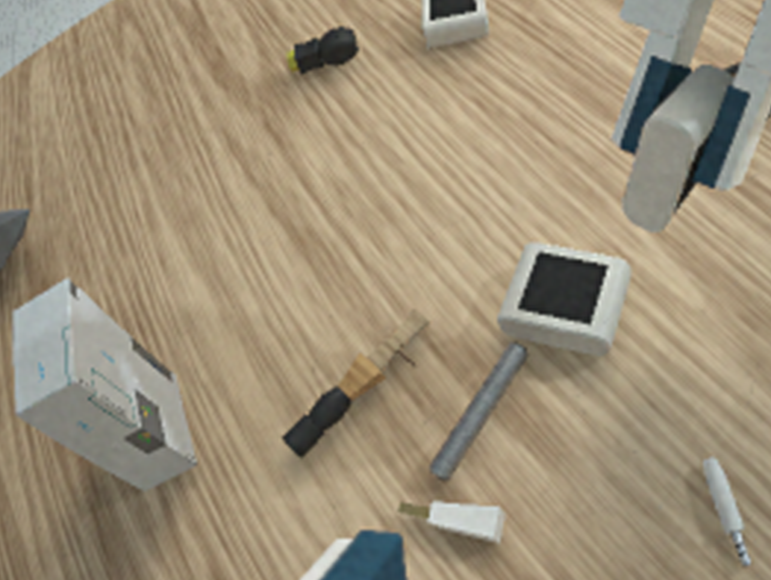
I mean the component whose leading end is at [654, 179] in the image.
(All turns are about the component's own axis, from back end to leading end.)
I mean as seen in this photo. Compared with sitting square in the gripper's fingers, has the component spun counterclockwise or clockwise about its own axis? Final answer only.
Clockwise
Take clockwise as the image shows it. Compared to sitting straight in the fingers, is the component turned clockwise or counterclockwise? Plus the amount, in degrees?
6° clockwise
